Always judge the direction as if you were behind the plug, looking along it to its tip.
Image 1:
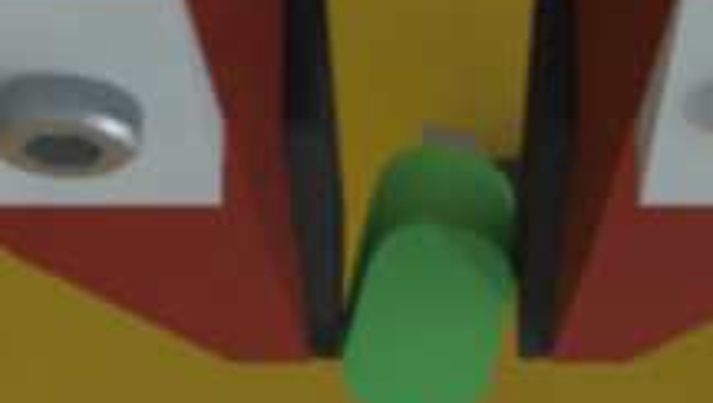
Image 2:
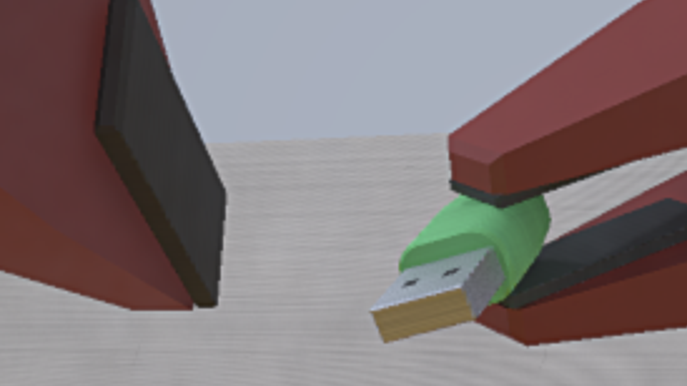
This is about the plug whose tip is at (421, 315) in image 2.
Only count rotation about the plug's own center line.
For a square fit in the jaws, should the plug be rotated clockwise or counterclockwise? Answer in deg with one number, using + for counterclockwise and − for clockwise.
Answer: 15
